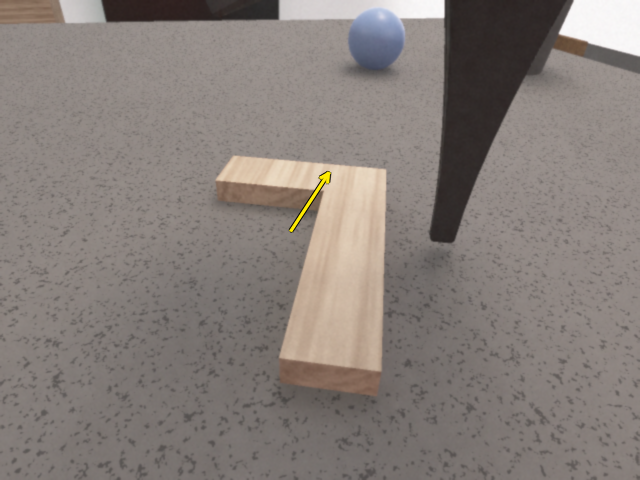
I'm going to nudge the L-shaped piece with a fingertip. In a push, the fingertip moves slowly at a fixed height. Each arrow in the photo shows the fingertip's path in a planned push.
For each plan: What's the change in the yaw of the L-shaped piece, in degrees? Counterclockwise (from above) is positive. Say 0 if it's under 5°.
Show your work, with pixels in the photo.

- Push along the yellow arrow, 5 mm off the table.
Center of mass: (323, 225)
Path: (291, 230) to (328, 173)
Looking along the push, its line passes 12 mm left of the center of mass.
Pushing on the left turns it clockwise.
Answer: -6
